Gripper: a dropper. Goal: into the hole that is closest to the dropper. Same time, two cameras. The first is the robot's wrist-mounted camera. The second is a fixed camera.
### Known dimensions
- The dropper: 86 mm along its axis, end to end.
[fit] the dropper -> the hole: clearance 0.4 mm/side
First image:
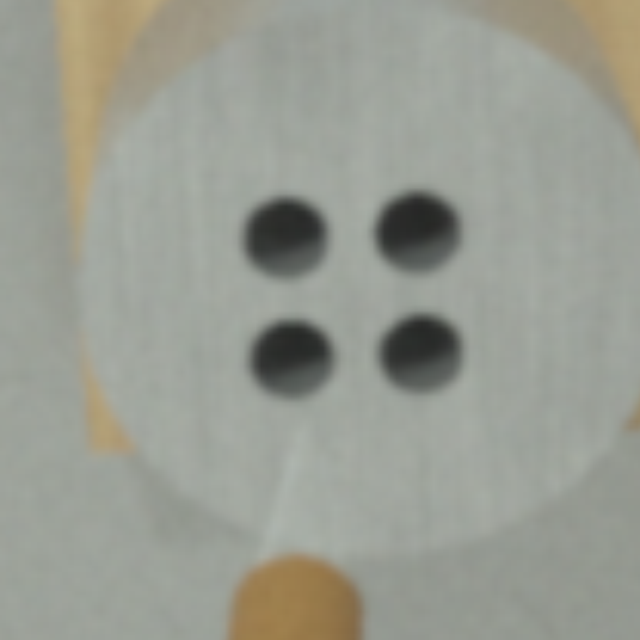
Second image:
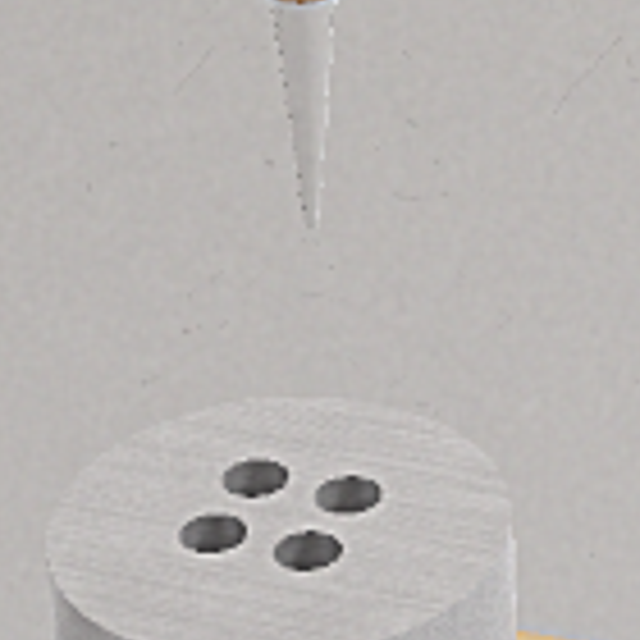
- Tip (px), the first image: [310, 428]
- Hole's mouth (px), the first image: [286, 238]
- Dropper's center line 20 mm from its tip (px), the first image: [303, 527]
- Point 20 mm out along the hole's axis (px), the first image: [286, 312]
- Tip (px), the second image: [311, 225]
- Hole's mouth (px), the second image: [348, 495]
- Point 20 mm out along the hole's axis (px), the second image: [340, 369]
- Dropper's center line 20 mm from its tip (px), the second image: [306, 89]
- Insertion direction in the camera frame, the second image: [0.00, 0.90, 0.44]
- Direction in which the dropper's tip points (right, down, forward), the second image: [-0.02, 0.91, 0.41]
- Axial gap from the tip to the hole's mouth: 43 mm
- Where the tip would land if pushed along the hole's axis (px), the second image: [329, 501]
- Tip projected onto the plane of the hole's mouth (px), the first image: [306, 254]
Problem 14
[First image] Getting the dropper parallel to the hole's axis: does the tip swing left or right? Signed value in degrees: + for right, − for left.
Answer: -2
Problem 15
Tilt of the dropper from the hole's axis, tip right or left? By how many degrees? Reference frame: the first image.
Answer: Right, 2°
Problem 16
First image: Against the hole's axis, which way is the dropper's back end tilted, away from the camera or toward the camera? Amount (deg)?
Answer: 0°
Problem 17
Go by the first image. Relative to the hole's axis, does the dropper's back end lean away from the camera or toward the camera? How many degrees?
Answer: 0°
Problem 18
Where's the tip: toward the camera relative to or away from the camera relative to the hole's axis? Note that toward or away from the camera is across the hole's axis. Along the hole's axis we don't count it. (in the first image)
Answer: Away
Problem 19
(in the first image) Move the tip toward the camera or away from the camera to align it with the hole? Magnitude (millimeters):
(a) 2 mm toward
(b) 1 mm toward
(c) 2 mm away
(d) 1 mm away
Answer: a
